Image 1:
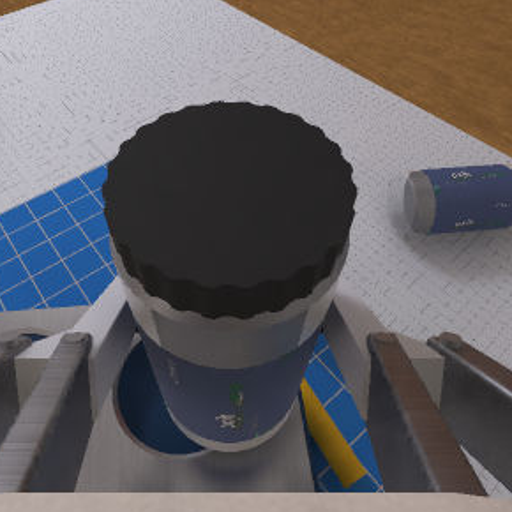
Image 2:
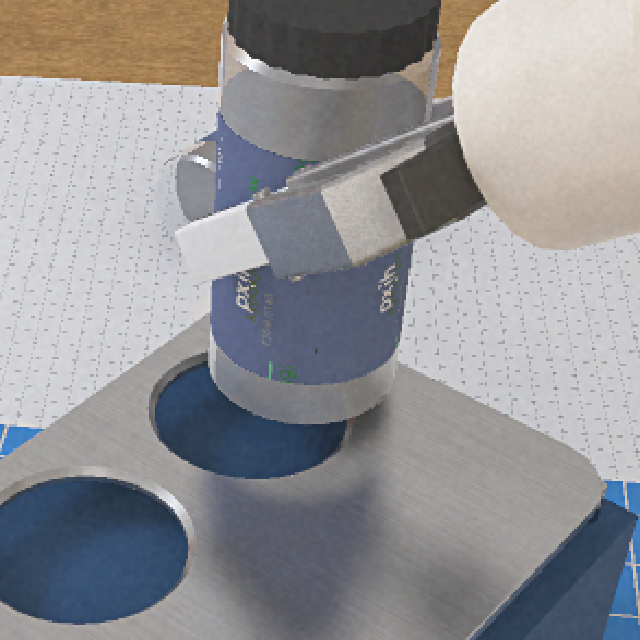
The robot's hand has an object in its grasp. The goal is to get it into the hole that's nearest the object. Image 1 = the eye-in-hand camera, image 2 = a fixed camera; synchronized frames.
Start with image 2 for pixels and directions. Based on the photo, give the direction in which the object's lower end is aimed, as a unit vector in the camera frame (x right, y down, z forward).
[-0.03, 0.72, 0.69]

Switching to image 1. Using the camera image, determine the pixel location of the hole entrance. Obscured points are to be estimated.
(183, 379)

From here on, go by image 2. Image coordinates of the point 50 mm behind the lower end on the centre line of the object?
(313, 228)

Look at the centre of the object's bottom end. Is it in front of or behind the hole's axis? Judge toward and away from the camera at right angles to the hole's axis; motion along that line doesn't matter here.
Behind

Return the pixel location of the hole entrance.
(251, 409)

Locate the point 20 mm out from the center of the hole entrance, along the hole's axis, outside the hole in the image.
(254, 356)

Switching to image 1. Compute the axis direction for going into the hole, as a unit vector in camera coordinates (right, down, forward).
[0.00, 0.64, 0.77]

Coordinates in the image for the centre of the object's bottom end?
(229, 379)

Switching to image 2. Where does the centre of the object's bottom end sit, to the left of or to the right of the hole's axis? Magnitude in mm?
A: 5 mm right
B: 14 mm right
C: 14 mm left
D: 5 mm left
B

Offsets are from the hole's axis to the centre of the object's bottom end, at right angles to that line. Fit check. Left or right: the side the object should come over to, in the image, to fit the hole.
Left

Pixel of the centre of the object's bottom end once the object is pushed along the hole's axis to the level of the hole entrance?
(300, 382)

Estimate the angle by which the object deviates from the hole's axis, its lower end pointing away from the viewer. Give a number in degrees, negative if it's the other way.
0

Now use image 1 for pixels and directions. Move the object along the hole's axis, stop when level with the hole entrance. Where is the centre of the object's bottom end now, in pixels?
(229, 383)

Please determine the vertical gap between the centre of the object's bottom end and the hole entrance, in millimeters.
5 mm

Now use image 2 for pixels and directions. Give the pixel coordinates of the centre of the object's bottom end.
(301, 369)

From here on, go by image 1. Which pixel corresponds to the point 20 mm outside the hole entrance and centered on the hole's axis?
(179, 362)

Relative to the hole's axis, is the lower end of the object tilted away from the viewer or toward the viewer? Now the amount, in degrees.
0°

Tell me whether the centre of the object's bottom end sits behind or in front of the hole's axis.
In front
